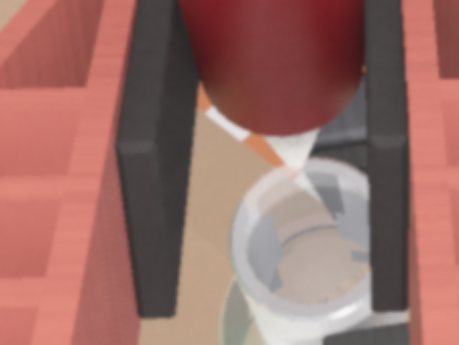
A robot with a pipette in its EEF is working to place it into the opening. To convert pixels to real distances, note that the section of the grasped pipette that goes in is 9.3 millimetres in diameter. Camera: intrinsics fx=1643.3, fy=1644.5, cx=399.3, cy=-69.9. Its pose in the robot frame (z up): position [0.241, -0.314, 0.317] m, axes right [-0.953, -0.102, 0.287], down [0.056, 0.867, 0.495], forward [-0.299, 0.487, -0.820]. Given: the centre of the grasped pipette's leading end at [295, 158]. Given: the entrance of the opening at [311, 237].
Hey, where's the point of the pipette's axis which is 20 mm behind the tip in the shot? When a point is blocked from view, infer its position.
[283, 76]
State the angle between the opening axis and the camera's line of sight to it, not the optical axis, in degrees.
16°
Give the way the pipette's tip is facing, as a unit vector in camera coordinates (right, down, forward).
[-0.01, 0.44, 0.90]
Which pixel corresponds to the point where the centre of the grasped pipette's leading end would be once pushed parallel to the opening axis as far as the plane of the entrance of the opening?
[306, 200]
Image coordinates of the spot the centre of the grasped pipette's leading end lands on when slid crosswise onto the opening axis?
[300, 197]
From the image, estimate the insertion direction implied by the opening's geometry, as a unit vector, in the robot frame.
[-0.27, 0.81, -0.51]
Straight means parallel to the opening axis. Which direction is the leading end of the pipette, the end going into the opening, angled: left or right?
left
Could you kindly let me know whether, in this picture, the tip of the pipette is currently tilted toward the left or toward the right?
The tip is tilted toward the left.
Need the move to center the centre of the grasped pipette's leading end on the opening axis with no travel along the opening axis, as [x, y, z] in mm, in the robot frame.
[0.1, 1.9, 3.0]
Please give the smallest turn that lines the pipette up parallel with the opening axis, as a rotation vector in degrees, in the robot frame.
[0, 1, 2]
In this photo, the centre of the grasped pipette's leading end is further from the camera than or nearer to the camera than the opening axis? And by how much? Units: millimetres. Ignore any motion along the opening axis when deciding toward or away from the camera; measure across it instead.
Further, 4 mm
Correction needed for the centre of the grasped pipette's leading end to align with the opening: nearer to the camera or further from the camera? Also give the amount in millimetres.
Nearer, 4 mm
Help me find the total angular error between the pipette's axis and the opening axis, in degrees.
2°
